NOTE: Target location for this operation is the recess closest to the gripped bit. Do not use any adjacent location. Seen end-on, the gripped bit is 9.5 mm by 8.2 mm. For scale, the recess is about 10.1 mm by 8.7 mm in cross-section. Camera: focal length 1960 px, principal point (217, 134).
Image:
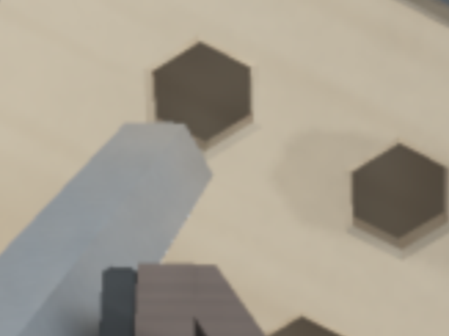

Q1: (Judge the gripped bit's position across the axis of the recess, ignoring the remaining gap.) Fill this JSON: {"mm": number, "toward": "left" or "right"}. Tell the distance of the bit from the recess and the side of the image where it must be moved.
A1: {"mm": 4, "toward": "right"}

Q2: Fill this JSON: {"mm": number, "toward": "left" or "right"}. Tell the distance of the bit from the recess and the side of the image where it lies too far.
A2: {"mm": 4, "toward": "left"}

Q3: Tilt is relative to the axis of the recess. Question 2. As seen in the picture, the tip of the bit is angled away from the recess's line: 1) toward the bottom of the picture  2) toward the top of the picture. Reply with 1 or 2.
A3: 1

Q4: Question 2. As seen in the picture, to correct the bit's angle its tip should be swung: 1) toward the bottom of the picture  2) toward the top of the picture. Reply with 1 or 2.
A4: 2

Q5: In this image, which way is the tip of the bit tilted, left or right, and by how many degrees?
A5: Right, 7 degrees

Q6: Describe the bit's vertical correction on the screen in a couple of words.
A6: Move it up
